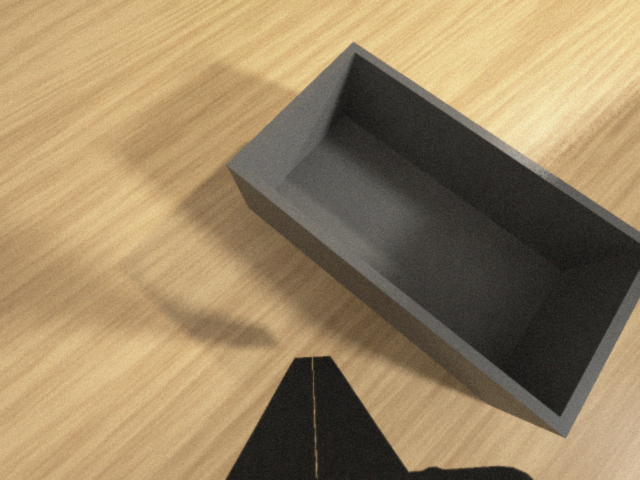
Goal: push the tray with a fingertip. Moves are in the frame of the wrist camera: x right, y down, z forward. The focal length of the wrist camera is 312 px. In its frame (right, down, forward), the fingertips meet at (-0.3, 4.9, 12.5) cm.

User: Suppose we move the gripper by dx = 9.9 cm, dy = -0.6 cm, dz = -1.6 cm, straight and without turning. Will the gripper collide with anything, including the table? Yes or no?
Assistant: Yes
